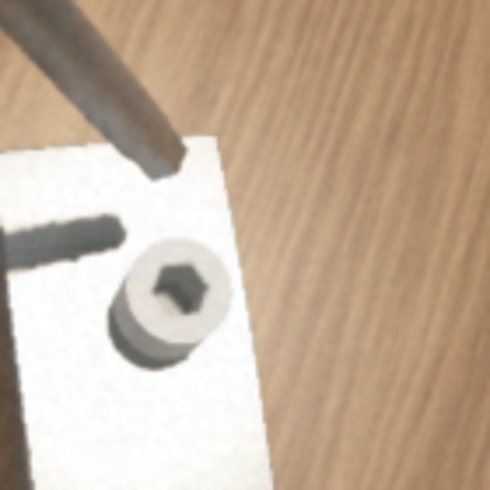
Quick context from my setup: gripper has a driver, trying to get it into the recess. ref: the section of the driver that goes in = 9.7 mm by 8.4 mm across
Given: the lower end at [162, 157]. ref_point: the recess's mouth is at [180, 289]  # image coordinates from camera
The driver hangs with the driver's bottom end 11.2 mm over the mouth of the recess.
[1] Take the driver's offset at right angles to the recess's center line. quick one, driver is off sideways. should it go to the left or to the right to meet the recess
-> to the right
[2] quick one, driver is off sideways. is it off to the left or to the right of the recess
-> to the left
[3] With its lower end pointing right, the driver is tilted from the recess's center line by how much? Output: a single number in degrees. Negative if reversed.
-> 29
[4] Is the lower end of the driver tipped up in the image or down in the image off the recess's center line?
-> Down
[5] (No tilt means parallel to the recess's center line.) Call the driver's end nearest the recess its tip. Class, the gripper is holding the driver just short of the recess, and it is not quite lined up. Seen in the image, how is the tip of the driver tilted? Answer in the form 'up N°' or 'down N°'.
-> down 3°
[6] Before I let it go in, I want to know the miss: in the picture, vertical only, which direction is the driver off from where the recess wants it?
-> Up
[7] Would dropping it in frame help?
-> Yes
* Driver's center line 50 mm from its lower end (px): [44, 21]
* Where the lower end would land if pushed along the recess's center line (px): [149, 180]
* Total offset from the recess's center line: 19.6 mm
